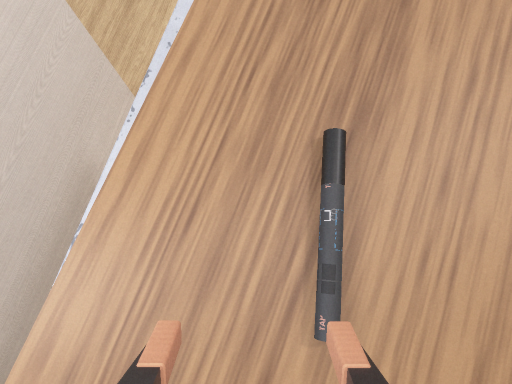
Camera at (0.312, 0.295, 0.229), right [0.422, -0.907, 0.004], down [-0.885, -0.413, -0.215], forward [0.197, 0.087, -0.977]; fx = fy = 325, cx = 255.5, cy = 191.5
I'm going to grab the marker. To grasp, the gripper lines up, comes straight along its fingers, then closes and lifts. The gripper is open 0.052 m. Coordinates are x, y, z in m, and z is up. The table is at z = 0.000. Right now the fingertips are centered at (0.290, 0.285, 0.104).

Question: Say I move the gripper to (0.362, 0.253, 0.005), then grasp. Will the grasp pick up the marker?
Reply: Yes

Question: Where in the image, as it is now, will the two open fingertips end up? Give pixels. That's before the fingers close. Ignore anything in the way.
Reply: (303, 222) and (378, 223)
